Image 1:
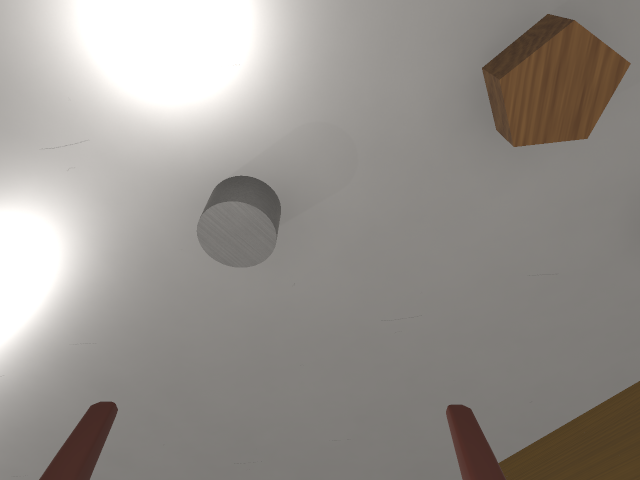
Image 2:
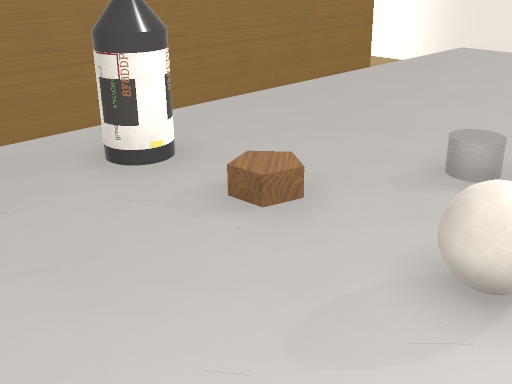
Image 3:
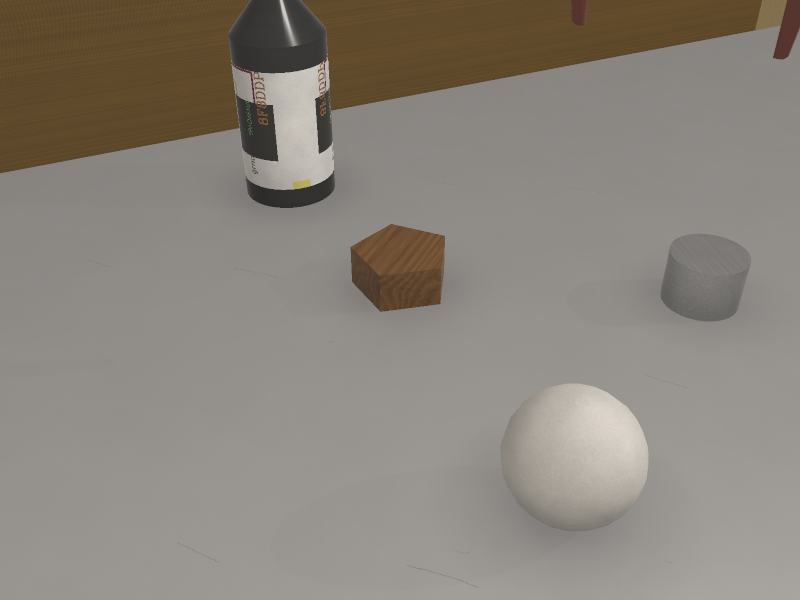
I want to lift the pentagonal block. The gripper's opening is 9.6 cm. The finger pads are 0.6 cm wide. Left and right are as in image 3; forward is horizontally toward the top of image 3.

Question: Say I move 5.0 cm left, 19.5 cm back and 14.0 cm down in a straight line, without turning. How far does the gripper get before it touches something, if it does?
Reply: About 20.8 cm
